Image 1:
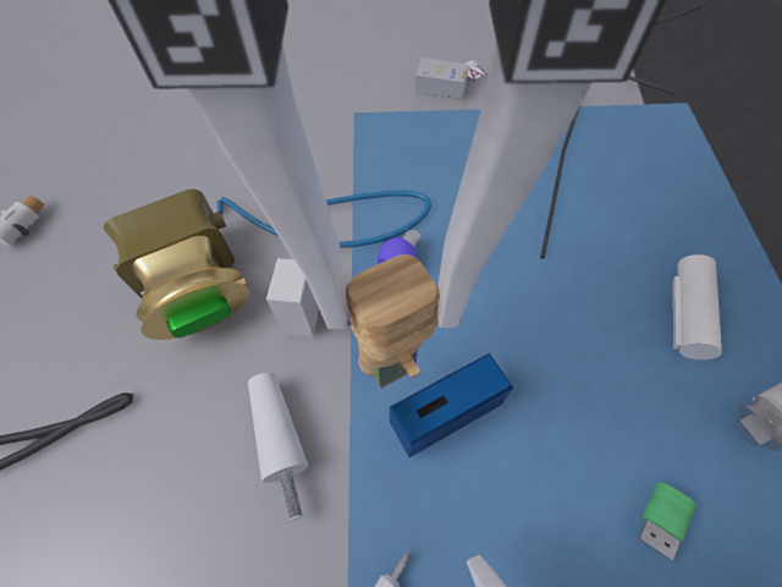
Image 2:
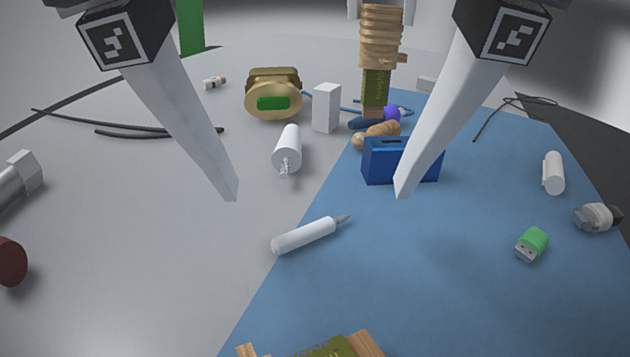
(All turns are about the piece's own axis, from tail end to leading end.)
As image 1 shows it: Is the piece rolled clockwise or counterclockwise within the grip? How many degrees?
counterclockwise, 28 degrees

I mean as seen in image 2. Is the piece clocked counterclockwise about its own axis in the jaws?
yes

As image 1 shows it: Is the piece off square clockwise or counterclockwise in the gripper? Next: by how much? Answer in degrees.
counterclockwise, 28 degrees

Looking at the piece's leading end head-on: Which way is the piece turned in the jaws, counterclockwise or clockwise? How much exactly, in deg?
clockwise, 28 degrees
